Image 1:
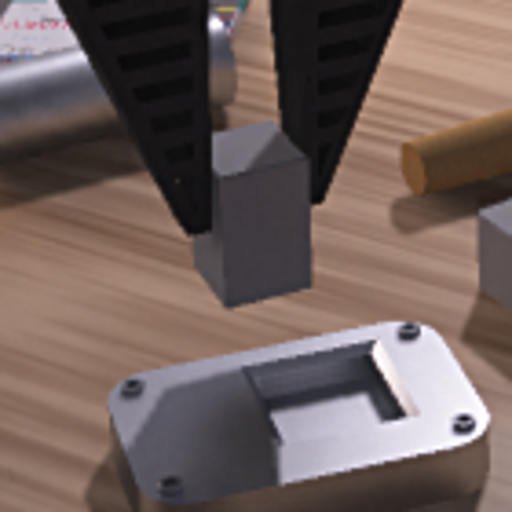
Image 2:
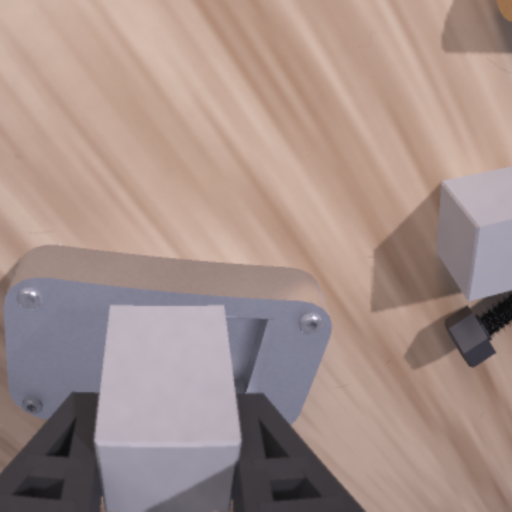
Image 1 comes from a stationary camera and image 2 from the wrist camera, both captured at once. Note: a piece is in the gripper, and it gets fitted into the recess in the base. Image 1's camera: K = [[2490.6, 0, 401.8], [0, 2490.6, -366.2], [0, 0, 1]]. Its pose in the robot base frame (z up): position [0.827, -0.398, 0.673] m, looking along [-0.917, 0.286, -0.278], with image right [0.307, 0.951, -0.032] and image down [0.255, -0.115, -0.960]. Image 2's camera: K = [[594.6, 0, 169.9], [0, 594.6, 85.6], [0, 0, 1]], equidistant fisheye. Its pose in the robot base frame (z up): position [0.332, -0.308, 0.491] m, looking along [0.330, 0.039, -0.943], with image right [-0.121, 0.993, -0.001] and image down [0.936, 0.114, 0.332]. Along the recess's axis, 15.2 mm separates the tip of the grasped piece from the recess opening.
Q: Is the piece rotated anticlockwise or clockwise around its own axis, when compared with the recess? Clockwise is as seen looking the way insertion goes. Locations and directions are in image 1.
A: Anticlockwise

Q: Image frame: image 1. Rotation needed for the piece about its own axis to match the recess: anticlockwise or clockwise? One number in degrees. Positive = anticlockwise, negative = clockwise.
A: -7

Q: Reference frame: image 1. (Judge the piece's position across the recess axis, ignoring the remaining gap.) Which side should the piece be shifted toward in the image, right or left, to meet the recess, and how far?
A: Right, 13.8 mm

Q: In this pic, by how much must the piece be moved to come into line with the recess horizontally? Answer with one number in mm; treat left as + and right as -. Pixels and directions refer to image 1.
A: -13.8 mm

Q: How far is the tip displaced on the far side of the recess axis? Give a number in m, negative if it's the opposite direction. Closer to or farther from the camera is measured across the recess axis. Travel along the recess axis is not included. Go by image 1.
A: 0.0169

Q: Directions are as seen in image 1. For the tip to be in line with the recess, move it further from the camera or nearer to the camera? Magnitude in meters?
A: 0.0169 m nearer
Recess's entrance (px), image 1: (329, 390)
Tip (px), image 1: (252, 278)
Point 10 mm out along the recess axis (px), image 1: (327, 344)
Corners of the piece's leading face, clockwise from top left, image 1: (196, 268), (277, 248), (310, 288), (227, 309)
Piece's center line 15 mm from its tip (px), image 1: (249, 209)
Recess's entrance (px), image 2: (200, 363)
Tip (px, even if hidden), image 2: (166, 344)
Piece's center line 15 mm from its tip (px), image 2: (167, 411)
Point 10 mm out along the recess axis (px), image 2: (202, 398)
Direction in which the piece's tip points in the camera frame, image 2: [-0.01, -0.33, 0.94]
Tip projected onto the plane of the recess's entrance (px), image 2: (167, 288)
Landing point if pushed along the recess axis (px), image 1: (256, 346)

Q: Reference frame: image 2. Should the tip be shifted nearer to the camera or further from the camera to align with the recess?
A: Further

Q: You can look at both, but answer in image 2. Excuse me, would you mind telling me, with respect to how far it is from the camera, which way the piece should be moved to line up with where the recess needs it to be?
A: Farther from the camera
